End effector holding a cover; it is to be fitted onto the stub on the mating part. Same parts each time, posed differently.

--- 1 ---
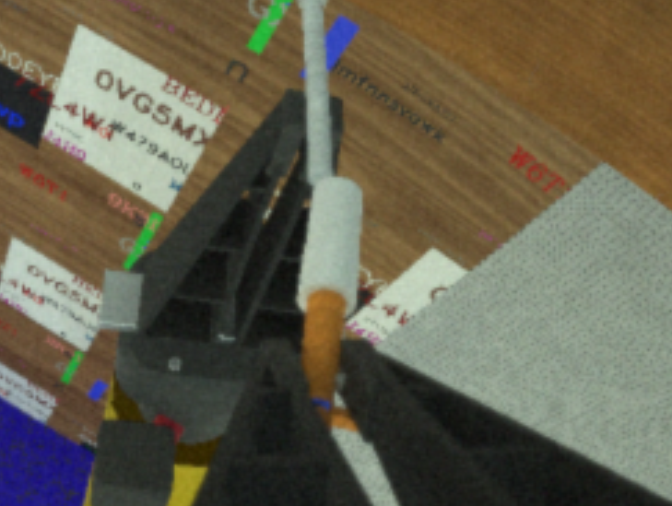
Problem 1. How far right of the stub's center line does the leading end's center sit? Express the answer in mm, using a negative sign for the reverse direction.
3.7

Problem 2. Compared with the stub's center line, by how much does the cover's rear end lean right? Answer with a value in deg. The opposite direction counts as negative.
-6

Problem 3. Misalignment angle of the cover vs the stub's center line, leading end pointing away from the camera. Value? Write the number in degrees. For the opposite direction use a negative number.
10

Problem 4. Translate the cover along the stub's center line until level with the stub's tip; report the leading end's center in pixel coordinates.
(337, 179)

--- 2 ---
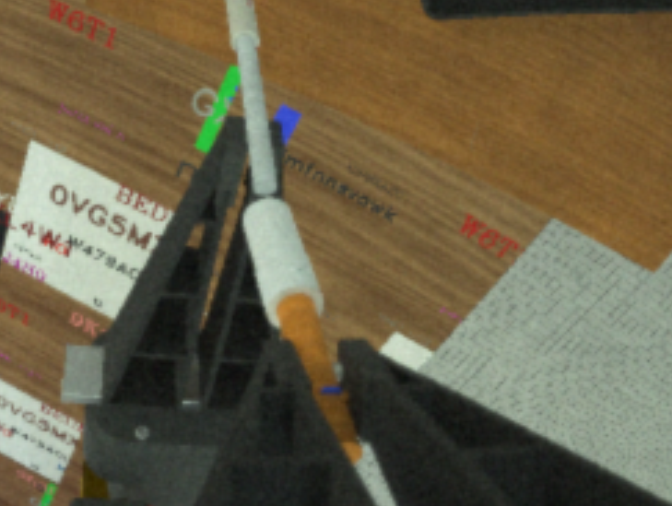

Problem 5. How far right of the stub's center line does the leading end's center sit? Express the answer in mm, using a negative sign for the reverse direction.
-0.6

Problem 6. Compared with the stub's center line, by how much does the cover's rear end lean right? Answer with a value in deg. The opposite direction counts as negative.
7

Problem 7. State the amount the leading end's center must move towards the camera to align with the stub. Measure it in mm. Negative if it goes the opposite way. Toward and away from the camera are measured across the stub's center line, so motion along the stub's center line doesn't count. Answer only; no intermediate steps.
3.0

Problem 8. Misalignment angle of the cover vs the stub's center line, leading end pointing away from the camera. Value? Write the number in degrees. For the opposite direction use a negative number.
8

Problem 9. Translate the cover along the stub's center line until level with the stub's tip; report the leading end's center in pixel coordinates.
(264, 196)

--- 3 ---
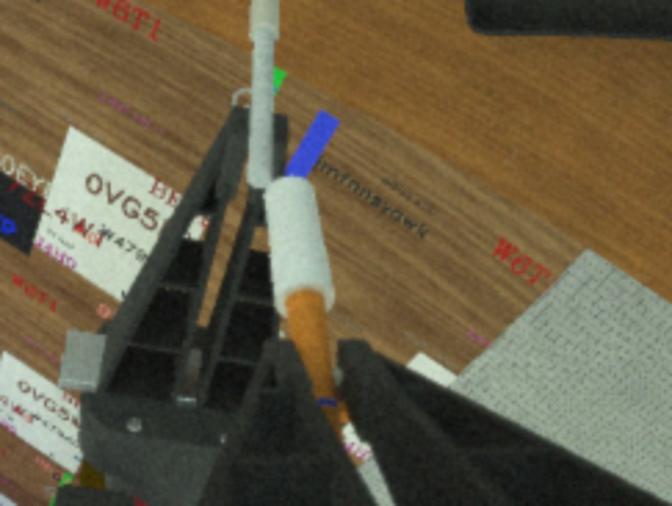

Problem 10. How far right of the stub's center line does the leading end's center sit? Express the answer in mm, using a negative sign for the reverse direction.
6.8

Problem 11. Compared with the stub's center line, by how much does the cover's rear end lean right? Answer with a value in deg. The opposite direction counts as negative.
6

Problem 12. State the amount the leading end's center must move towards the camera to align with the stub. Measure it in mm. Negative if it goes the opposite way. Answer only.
1.4

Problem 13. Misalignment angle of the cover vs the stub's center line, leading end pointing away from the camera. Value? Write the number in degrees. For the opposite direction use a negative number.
-1

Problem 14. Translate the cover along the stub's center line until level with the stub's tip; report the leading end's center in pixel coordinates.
(289, 184)

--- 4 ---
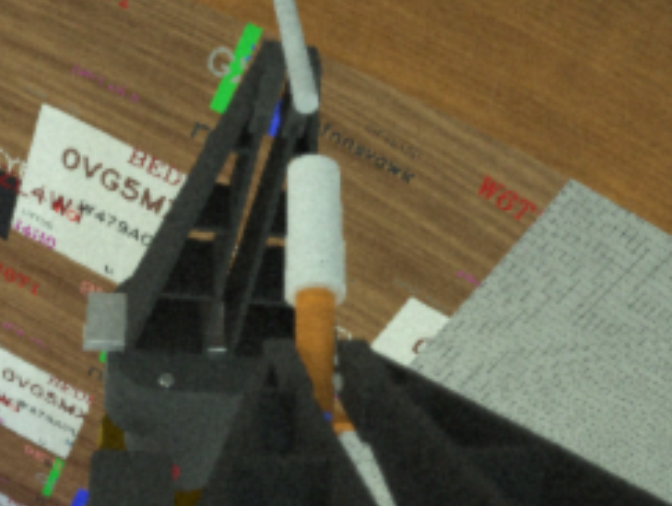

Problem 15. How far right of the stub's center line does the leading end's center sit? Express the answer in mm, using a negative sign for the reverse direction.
-1.5

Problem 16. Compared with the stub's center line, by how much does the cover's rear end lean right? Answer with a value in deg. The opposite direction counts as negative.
-8

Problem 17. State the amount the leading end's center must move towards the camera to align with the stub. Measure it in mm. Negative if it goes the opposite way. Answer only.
4.0

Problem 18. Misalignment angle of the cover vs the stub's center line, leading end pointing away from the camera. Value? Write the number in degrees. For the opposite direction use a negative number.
-9

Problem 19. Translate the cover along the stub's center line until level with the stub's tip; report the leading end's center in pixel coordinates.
(303, 118)

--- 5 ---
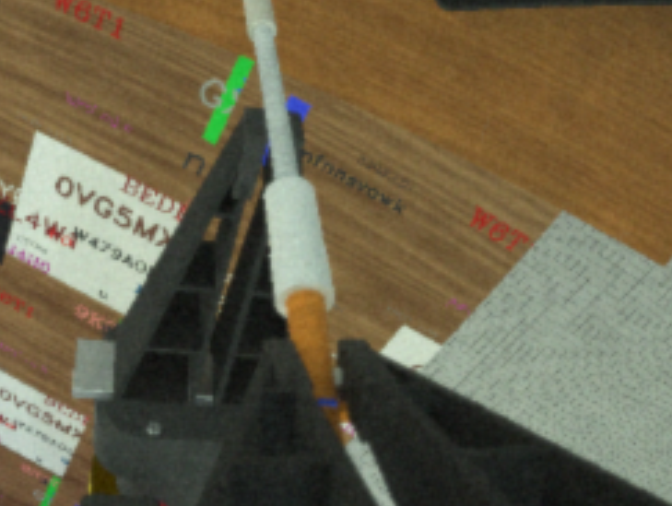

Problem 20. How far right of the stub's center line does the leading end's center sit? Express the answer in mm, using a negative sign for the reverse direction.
0.0

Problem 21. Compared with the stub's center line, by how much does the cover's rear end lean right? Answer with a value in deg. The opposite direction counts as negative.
0

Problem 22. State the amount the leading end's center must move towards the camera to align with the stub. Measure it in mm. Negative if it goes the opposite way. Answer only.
0.0

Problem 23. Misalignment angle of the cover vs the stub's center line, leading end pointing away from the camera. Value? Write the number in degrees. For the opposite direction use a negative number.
0

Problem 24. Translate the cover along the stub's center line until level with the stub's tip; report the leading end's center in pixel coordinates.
(287, 179)
